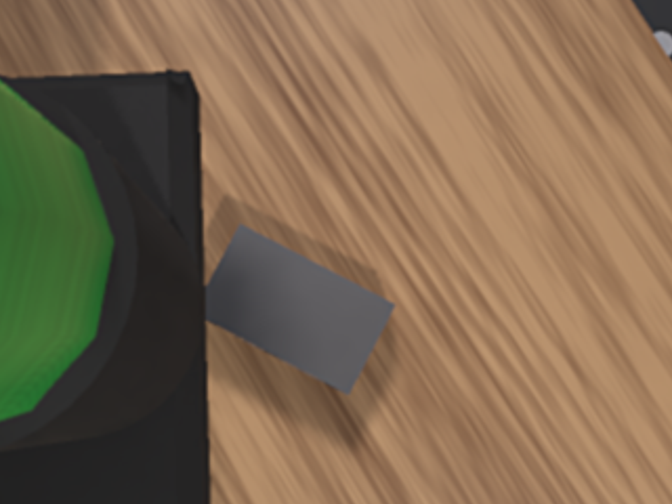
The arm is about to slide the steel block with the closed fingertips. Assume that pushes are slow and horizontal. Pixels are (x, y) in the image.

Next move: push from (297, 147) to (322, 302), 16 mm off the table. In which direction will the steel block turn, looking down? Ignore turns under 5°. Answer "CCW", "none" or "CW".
CW
